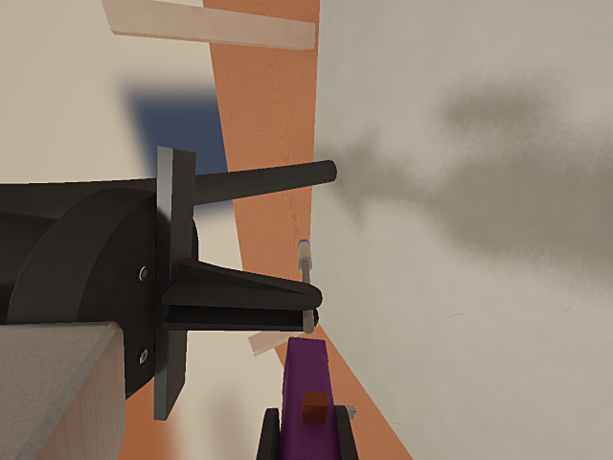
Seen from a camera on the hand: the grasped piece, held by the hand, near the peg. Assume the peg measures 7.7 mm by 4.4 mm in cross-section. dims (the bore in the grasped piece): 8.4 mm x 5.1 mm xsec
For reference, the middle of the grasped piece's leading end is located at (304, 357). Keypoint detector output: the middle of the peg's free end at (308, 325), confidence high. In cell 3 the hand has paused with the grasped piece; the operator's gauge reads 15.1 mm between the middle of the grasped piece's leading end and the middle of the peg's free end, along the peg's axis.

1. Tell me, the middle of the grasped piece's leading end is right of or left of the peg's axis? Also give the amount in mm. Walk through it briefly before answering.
Leading end at (304, 357), peg at (308, 325)
Gap along the axis ≈ 15.1 mm
Pushed straight on, it lands at (303, 329)
Its miss has a component of 5.1 px left
Scale that way ≈ 2.47 px/mm
Offset = 5.1 / 2.47 = 2.1 mm
Answer: Left, 2.1 mm

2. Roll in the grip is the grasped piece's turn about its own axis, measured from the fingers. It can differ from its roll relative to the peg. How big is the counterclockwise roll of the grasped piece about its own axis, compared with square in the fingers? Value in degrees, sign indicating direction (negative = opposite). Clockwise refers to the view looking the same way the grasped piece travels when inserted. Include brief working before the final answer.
Across its leading end, its midline runs from (285, 355) to (322, 358)
Square in the fingers, that would run from (285, 357) to (322, 356)
So it's rolled about 9° clockwise
Answer: -9

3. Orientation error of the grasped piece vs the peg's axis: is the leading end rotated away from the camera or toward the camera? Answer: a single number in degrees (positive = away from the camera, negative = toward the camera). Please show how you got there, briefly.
If it were straight, the grasped piece would be seen about 42° from end-on
It's seen about 43° from end-on
Its tail end leans 43 - 42 = 1° away from the camera, so its leading end points toward the camera
Answer: -1

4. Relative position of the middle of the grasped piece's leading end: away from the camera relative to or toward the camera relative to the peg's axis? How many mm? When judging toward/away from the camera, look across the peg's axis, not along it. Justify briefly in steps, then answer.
Leading end at (304, 357), peg at (308, 325)
Gap along the axis ≈ 15.1 mm
Pushed straight on, it lands at (303, 329)
Its miss has a component of 3.5 px away from the camera
Scale that way ≈ 2.15 px/mm
Offset = 3.5 / 2.15 = 1.6 mm
Answer: Away, 1.6 mm

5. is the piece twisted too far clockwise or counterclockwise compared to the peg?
clockwise

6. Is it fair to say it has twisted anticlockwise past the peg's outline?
No

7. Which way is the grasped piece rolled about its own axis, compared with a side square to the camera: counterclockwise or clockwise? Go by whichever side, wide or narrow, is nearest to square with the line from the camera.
Clockwise

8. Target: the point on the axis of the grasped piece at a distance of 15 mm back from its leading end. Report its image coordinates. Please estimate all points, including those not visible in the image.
(305, 397)

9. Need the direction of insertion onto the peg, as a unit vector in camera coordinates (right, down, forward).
[-0.03, -0.24, 0.97]

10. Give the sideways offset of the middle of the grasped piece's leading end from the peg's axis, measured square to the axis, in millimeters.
2.6 mm
